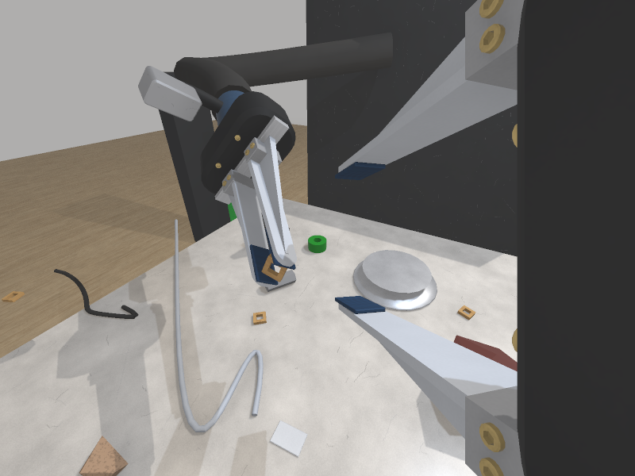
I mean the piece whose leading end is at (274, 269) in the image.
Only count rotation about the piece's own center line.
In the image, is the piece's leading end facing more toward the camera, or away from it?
Toward

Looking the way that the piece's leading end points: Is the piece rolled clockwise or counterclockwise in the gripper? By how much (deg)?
17.9° clockwise

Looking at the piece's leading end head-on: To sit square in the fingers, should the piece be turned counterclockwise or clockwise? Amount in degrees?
17.9° clockwise

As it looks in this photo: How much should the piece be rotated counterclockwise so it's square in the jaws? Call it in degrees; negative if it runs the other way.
-17.9

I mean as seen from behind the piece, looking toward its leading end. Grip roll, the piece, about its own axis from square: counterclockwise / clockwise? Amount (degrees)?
17.9° clockwise
